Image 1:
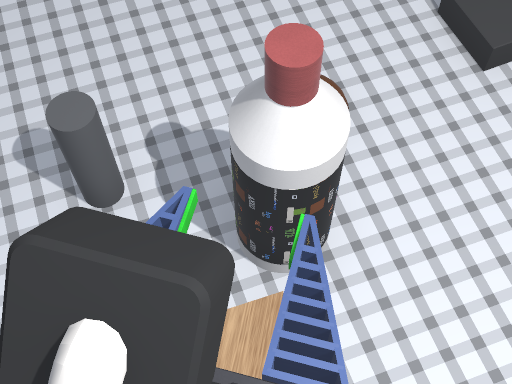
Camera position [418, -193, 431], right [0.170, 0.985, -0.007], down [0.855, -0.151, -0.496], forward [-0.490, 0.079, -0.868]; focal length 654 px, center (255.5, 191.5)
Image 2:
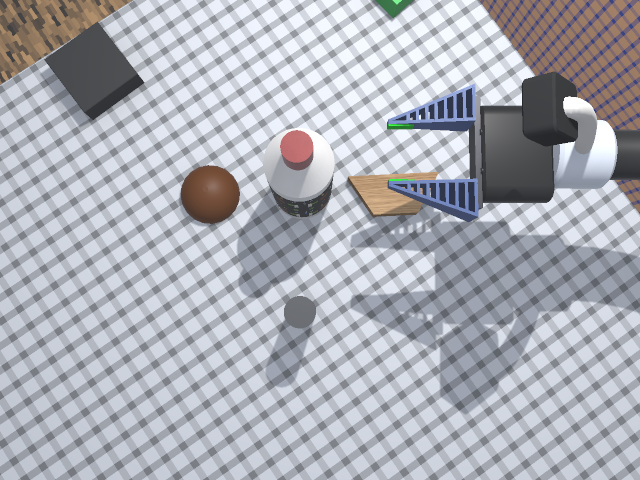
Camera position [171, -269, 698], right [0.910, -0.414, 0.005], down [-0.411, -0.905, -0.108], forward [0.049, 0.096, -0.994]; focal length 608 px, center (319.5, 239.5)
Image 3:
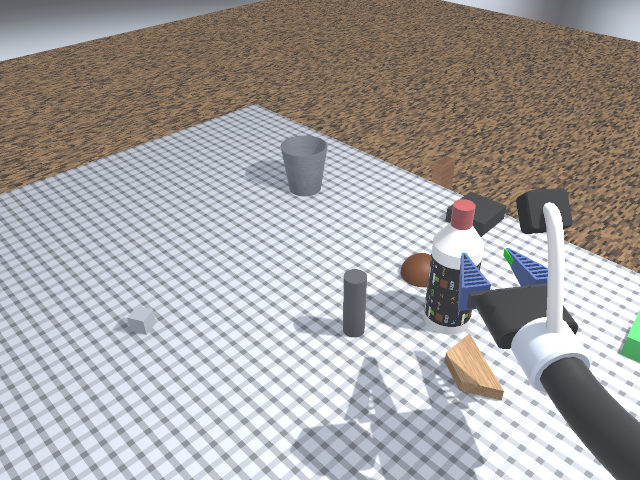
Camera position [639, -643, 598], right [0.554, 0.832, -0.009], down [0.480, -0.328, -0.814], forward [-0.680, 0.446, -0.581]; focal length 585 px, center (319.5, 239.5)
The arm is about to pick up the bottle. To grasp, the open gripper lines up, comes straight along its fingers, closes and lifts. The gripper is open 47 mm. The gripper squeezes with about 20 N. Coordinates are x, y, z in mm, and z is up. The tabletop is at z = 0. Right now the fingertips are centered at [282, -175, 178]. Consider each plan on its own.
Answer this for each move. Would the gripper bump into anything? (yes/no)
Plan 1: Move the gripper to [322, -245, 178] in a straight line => no
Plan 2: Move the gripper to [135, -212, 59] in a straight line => yes
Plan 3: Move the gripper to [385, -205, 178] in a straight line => no
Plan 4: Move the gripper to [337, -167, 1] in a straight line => yes
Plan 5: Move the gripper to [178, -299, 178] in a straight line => no
